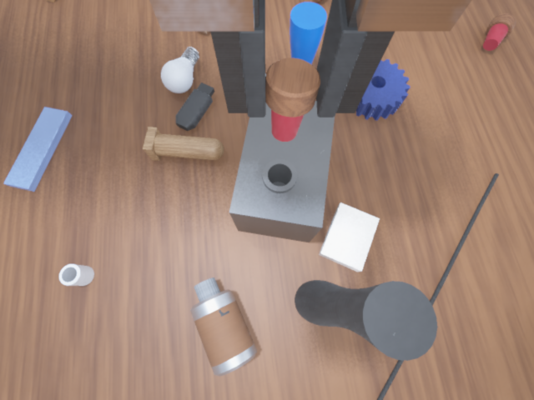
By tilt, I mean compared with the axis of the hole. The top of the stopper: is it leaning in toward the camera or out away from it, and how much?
Out away from the camera, 8.8 degrees

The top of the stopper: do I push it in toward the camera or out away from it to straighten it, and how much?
In toward the camera, 8.8 degrees

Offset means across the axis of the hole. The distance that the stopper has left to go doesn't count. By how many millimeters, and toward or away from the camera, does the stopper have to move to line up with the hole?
3.3 mm toward the camera.

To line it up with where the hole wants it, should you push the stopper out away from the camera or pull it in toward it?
Pull in

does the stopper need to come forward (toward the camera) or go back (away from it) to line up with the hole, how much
forward, 3.3 mm

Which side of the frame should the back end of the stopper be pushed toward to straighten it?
Left

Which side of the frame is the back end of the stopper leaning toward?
Right

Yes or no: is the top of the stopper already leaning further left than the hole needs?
no
